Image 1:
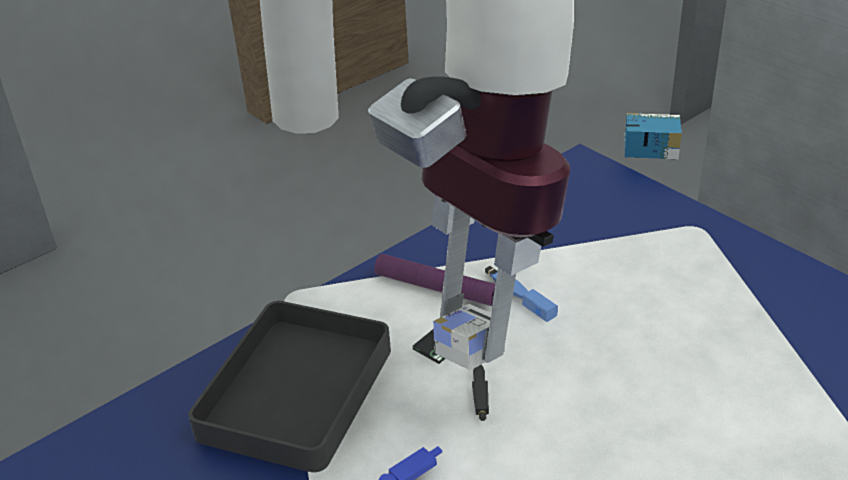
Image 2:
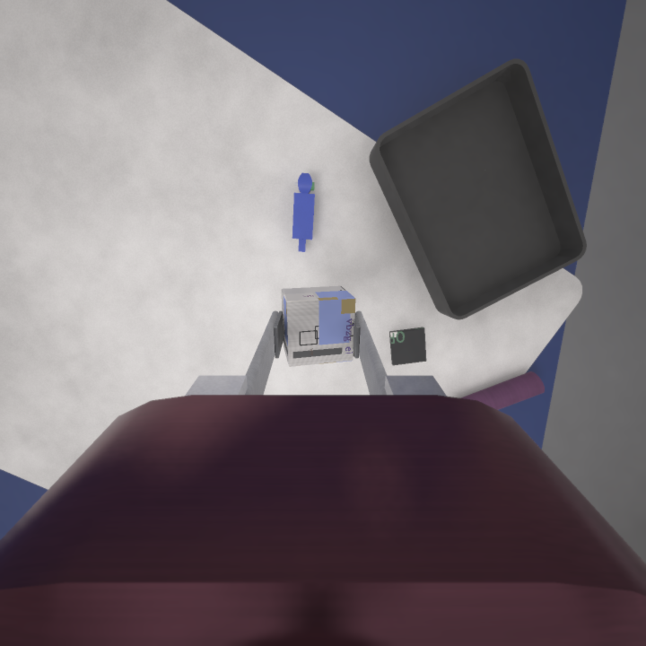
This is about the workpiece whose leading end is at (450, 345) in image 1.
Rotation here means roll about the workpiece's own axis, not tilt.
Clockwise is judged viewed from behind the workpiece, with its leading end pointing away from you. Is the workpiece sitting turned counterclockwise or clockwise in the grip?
clockwise
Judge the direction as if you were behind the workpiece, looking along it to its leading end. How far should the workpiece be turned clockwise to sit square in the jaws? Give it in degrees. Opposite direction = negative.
-12.1
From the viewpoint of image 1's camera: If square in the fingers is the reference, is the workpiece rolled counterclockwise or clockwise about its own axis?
counterclockwise
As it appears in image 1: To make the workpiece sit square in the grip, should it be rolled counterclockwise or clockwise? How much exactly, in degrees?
clockwise, 12.1 degrees
